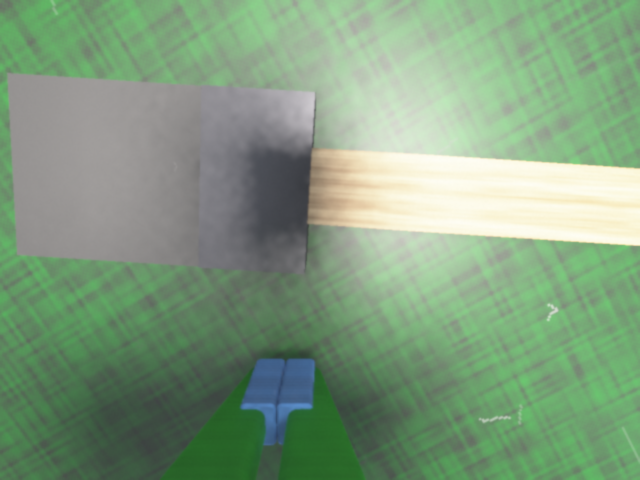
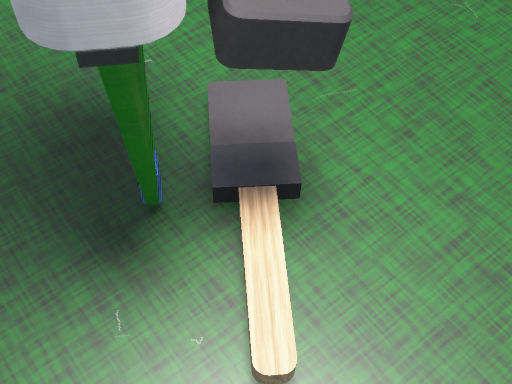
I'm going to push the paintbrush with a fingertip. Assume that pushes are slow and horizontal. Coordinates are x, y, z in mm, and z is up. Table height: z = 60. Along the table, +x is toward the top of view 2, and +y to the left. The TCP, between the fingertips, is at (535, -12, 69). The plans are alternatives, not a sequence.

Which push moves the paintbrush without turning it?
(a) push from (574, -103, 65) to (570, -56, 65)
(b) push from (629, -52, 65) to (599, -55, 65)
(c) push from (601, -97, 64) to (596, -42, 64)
(b)
